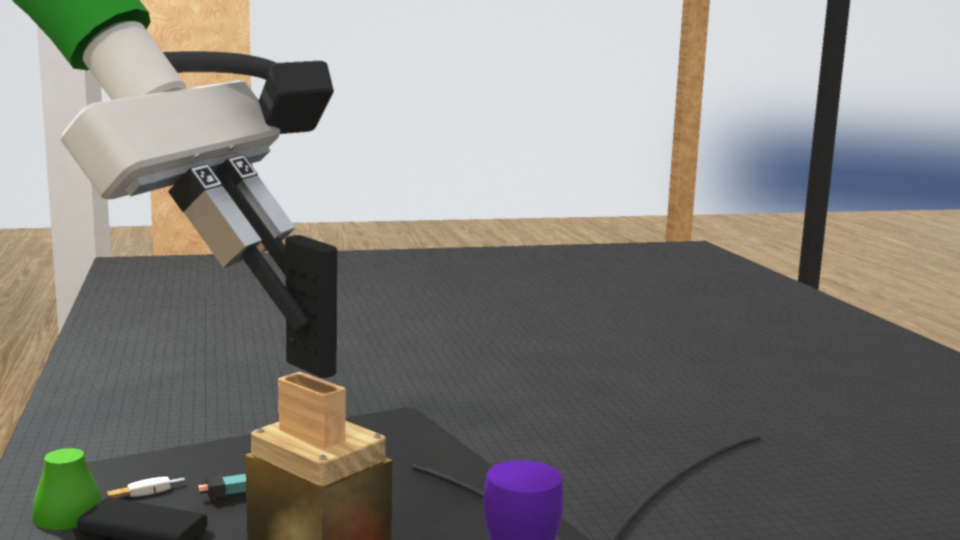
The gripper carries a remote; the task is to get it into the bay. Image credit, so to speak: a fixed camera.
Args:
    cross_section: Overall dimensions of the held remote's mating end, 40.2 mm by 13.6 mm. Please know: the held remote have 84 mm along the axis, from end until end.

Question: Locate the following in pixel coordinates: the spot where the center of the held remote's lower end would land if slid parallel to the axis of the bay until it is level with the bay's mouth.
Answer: (311, 383)

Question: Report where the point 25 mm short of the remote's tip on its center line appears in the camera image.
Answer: (311, 331)

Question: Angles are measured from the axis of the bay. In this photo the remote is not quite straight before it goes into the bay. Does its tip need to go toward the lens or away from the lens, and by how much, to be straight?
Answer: Toward the lens, 4.8°

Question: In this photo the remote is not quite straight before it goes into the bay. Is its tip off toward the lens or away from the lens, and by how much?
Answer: Away from the lens, 4.8°

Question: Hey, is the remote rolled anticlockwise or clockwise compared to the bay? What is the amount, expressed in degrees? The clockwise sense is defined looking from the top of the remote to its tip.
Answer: 0.0°

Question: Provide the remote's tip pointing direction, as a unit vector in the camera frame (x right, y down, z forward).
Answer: [-0.05, 0.95, 0.31]

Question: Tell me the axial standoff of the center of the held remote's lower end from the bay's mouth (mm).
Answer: 10 mm

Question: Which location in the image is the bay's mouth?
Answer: (311, 383)

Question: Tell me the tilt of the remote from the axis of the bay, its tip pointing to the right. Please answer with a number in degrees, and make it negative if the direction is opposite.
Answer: -0.4

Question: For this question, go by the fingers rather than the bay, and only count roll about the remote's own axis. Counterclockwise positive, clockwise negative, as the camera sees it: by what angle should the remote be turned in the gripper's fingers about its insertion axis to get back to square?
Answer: 15.2°

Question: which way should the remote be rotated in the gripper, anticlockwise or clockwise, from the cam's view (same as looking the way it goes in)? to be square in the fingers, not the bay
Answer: anticlockwise

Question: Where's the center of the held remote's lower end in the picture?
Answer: (311, 367)
